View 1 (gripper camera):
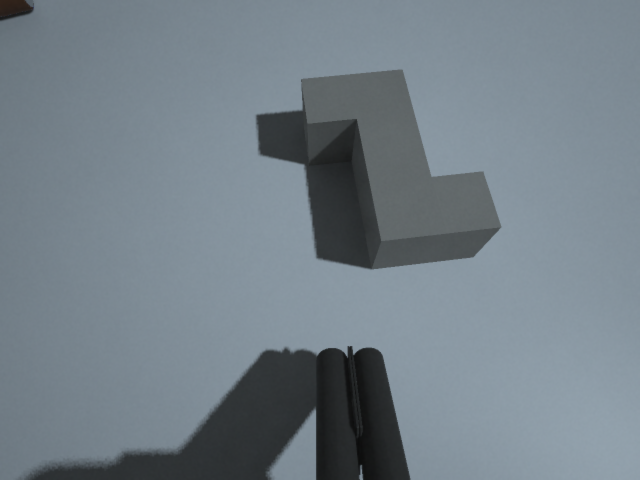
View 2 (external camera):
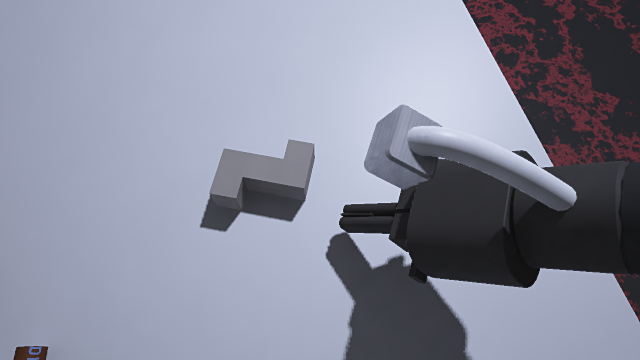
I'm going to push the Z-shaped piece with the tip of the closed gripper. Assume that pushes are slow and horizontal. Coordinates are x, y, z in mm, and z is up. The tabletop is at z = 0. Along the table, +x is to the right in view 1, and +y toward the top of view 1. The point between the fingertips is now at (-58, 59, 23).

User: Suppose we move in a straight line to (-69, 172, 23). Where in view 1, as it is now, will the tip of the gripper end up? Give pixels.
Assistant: (315, 99)

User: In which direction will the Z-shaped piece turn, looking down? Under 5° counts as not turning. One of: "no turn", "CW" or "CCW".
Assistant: CW

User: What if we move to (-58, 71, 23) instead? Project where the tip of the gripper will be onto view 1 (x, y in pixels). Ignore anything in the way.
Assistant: (348, 330)
